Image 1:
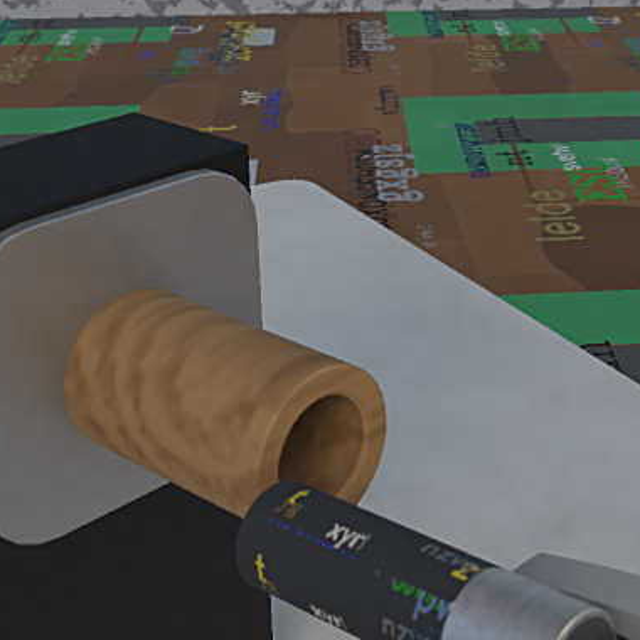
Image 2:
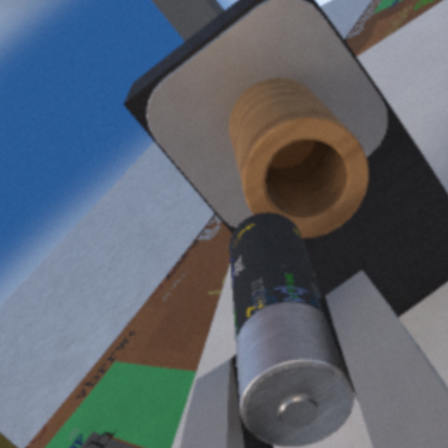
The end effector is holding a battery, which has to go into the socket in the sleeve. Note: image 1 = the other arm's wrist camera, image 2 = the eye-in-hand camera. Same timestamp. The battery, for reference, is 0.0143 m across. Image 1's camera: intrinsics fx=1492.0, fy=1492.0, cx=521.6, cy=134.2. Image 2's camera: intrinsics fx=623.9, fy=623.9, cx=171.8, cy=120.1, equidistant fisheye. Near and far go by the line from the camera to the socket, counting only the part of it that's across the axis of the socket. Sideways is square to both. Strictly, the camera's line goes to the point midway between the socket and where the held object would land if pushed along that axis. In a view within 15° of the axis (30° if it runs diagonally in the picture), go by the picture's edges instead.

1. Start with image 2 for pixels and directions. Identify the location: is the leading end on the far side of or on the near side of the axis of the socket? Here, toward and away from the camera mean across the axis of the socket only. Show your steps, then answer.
Image 2: leading end at (265, 245), socket at (307, 180)
Image 1: leading end at (275, 532), socket at (325, 453)
Let g be the gap along the axis, d the offset away from image 2's camera, and s the offset to the right in image 2
s ≈ -12.2 mm
In image 2 it looks 7.4 mm out along the axis: 0.38 g + 0.92 d + 0.12 s = 7.4
In image 1 it looks -1.6 mm out along the axis: 0.77 g + 0.25 d + 0.59 s = -1.6
Solving: g = 4.8 mm, d = 7.7 mm
Final answer: far side

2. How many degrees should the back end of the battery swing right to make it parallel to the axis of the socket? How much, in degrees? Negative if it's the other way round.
1

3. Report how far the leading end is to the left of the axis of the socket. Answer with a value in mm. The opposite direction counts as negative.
12.2

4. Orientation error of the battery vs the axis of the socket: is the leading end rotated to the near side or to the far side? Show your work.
If it were straight, the battery would be seen about 27° from end-on
It's seen about 25° from end-on
Its back end leans 27 - 25 = 2° to the near side, so its leading end points to the far side
Final answer: far side
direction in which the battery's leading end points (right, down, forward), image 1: [-0.78, -0.15, 0.61]
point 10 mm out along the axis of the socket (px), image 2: (317, 199)
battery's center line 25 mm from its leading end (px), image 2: (279, 309)
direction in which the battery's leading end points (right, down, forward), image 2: [0.06, -0.22, 0.97]
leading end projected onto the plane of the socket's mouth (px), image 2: (263, 235)
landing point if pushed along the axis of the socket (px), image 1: (251, 520)

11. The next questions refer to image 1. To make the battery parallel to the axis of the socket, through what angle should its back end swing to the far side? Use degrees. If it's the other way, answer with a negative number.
2

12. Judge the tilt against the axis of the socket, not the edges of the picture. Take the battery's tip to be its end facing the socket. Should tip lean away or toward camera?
toward
